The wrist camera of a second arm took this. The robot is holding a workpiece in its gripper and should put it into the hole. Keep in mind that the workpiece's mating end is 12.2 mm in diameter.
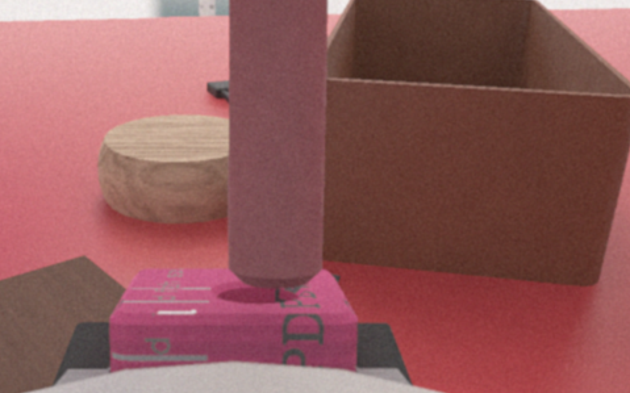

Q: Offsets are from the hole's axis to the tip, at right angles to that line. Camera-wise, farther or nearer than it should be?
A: Nearer

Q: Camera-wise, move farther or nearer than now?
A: Farther

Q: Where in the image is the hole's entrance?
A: (257, 291)

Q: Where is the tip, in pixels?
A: (274, 280)

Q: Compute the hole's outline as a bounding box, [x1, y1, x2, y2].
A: [216, 281, 298, 302]

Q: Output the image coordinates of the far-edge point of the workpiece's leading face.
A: (274, 272)

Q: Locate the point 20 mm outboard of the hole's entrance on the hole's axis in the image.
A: (259, 158)

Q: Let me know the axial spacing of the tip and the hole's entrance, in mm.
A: 5.1

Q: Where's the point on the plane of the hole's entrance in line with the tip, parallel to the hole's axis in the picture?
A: (274, 318)

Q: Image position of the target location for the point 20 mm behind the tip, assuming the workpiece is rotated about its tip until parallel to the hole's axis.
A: (276, 126)

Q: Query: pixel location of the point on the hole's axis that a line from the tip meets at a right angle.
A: (258, 258)
